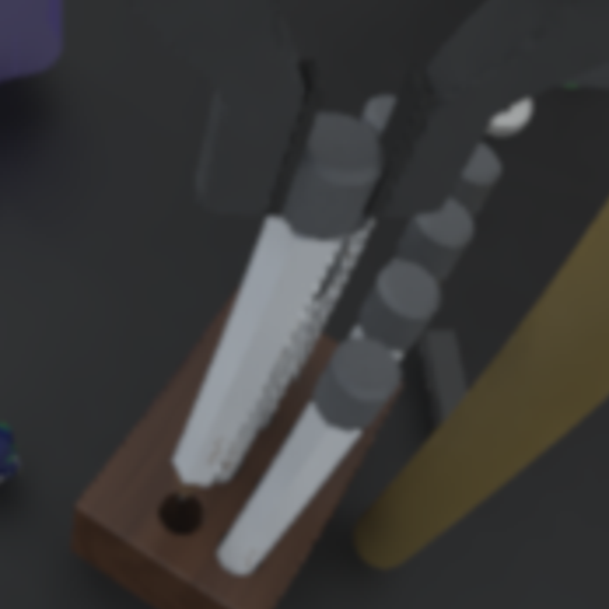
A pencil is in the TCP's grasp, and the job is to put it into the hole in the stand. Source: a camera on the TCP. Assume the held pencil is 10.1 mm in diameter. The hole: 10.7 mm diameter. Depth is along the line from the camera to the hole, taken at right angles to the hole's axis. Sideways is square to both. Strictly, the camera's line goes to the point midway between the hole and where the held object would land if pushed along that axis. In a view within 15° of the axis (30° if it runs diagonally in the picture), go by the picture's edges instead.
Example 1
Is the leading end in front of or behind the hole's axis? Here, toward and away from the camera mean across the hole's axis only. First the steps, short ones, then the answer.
Leading end at (180, 497), hole at (182, 512)
Gap along the axis ≈ 4.3 mm
Pushed straight in, it lands at (178, 503)
Its miss has a component of 6.5 px away from the viewer
Scale that way ≈ 4.08 px/mm
Offset = 6.5 / 4.08 = 1.6 mm
Answer: behind
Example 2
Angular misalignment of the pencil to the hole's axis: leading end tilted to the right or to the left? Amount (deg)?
left, 1°
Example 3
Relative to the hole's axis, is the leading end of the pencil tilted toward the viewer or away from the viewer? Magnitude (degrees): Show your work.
Leading end at (180, 497)
50 mm back along its center line: (223, 411)
If it were straight, that would be at (220, 401)
The difference has a component of 9.0 px toward the viewer
At about 5.09 px/mm, that's 9.0 / 5.09 = 1.8 mm
Its upper end leans asin(1.8 / 50) = 2° that way, so its leading end points away from the viewer
Answer: away, 2°
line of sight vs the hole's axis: 20°
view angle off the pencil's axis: 19°
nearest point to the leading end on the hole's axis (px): (185, 506)
